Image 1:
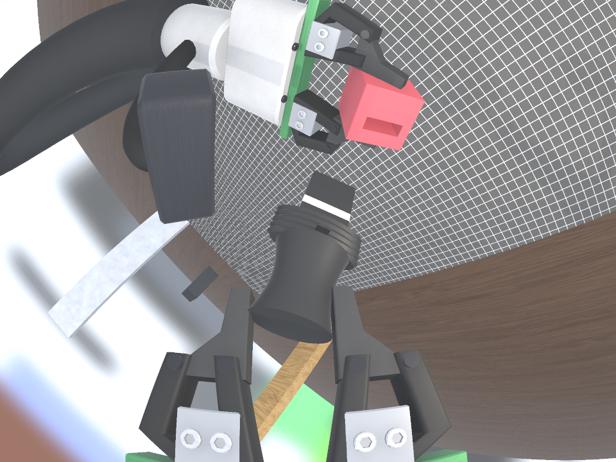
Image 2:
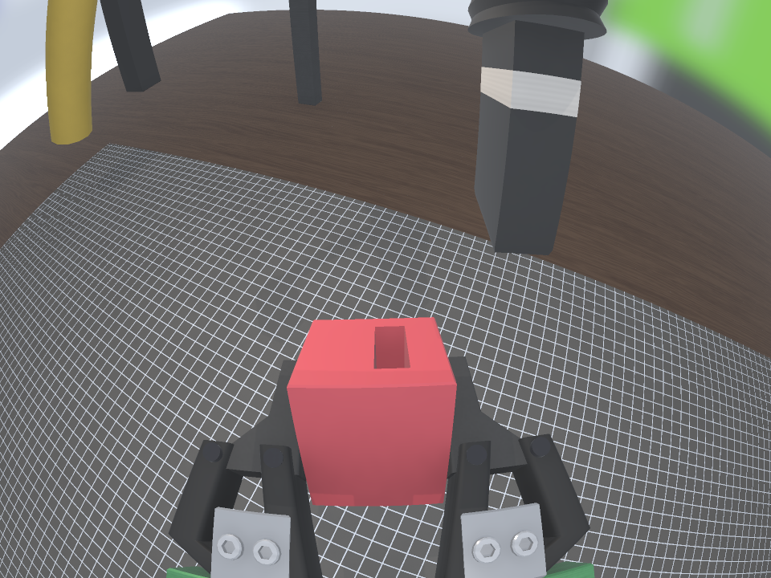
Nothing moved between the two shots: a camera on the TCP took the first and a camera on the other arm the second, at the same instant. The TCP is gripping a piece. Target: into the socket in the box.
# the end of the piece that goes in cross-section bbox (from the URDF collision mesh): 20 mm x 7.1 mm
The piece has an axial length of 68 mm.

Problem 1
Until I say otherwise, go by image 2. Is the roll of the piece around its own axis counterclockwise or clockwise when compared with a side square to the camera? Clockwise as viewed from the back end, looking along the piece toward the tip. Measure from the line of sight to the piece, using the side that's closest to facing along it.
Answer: counterclockwise

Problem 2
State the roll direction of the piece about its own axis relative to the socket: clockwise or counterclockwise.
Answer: clockwise

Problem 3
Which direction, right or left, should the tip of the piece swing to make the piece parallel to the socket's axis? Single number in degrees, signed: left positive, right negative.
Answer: -2.3

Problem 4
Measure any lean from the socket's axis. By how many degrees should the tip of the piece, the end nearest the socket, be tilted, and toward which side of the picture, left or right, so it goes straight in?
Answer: 2.3° to the right

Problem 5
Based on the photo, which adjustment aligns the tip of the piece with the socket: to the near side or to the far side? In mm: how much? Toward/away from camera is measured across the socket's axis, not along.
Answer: far side, 23.2 mm

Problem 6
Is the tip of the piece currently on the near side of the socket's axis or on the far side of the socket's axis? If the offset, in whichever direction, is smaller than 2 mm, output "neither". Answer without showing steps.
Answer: near side

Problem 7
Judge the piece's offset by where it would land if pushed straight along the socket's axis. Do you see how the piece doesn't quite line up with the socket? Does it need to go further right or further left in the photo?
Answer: It needs to go further left.

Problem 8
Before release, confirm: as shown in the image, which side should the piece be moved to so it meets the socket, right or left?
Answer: Left

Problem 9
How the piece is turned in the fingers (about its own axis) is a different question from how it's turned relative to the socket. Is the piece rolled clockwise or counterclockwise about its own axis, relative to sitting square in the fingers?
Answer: clockwise

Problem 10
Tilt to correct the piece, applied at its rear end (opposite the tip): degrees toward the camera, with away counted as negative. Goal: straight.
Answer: -15.9°
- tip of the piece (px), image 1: (332, 184)
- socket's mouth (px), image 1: (382, 127)
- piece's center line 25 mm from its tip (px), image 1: (320, 224)
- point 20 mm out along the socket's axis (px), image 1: (392, 150)
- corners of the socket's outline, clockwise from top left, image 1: (367, 116), (403, 125), (397, 137), (362, 128)
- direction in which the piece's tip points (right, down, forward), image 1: [0.24, -0.73, 0.64]
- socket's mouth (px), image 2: (390, 345)
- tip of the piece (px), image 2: (506, 220)
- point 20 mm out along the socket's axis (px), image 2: (389, 261)
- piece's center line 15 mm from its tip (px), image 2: (519, 113)
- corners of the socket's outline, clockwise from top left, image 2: (374, 326), (404, 325), (410, 367), (373, 368)
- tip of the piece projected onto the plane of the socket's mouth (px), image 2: (487, 410)
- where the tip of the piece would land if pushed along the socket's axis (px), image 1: (326, 141)

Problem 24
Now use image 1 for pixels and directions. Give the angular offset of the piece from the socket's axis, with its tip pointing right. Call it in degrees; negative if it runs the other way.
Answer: 13.7

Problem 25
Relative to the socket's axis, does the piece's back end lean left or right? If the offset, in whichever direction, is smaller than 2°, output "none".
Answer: left
